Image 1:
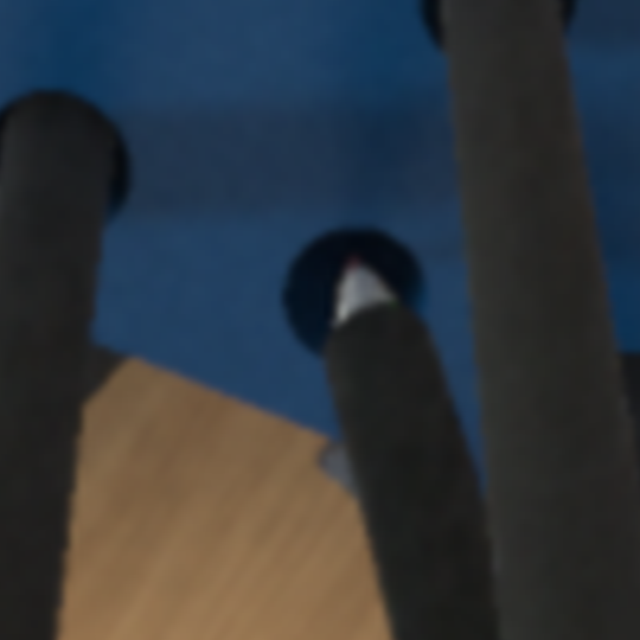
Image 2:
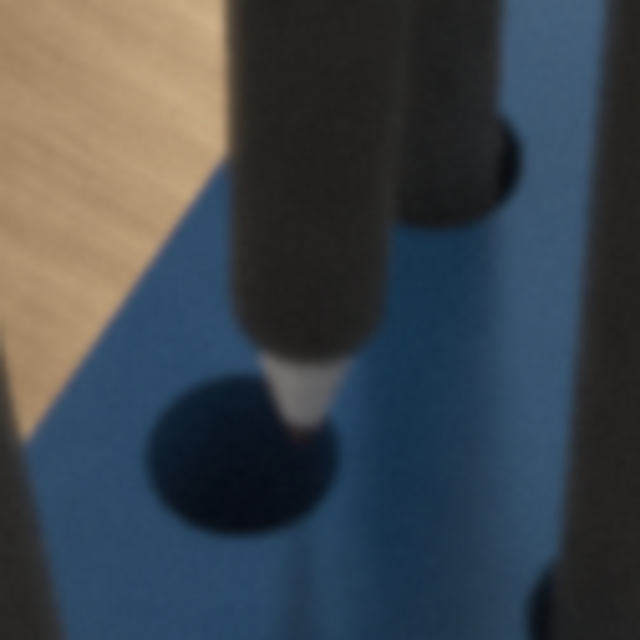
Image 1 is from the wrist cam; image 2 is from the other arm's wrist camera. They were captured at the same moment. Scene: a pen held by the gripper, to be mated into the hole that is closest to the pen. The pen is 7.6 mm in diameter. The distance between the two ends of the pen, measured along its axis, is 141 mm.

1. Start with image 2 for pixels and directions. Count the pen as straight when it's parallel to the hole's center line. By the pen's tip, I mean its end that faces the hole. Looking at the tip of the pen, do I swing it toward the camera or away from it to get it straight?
Toward
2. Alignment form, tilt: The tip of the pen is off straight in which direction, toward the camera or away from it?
The tip is off straight by 6° away from the camera.
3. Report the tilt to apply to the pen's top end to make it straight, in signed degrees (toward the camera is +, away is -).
-6°
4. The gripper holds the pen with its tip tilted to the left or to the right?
The tip is tilted to the left.
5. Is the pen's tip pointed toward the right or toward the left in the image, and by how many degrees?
Toward the left, 2°
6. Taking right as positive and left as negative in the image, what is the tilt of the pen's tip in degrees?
-2°
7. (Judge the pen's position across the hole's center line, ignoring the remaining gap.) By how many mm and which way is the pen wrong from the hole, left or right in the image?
3 mm right
